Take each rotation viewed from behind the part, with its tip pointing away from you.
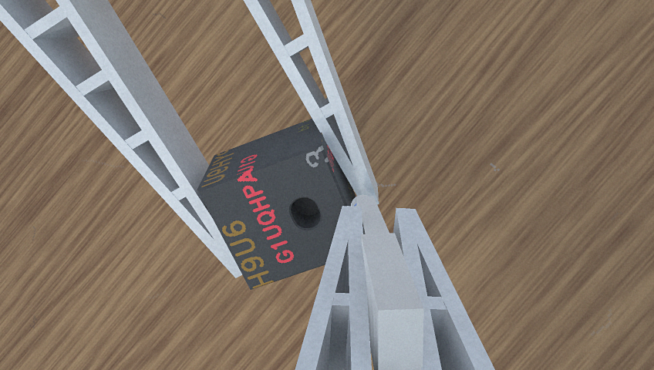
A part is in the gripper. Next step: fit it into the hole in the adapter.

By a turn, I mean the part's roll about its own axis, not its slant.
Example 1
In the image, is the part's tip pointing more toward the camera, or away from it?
Away
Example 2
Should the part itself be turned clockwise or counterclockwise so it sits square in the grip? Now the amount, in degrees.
Clockwise, 4°
